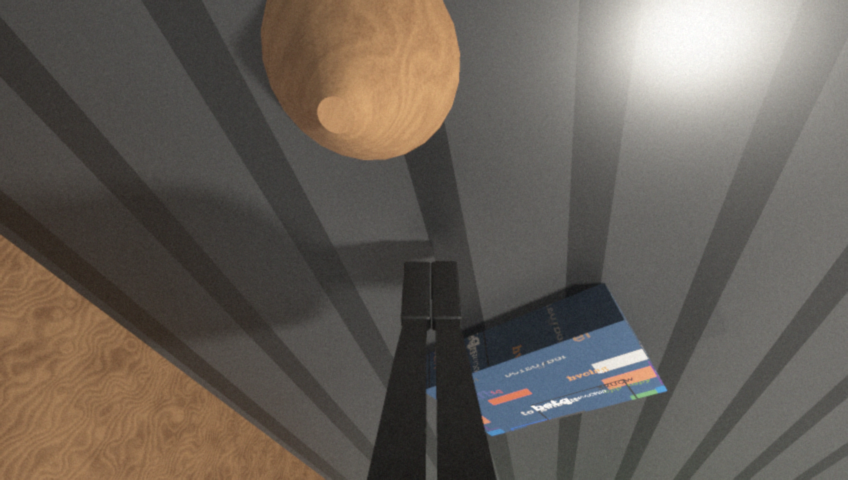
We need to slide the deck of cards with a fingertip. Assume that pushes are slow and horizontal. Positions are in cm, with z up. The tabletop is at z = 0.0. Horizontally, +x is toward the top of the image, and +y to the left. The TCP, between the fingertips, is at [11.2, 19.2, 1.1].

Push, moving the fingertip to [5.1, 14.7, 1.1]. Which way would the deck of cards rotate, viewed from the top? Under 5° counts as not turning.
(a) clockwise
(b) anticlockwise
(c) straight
c
